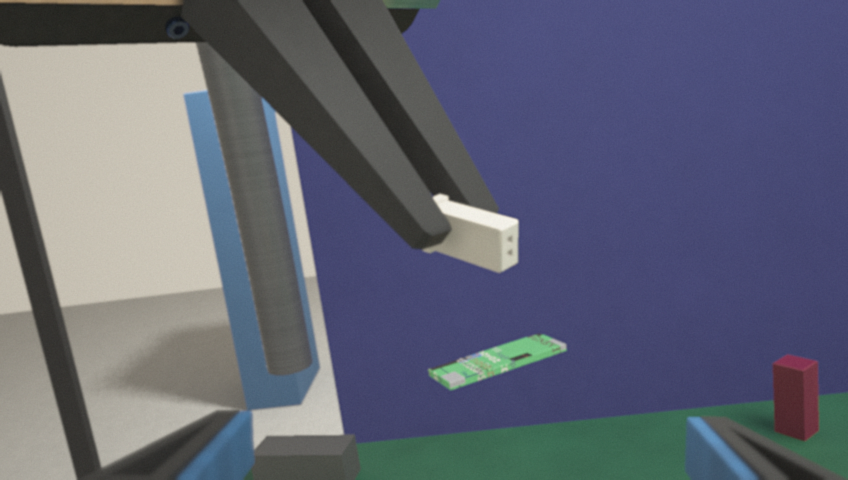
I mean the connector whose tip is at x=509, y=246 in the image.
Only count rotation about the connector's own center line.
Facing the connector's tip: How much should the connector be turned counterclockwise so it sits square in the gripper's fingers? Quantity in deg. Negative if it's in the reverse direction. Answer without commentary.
-5
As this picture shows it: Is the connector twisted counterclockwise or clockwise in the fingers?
Counterclockwise
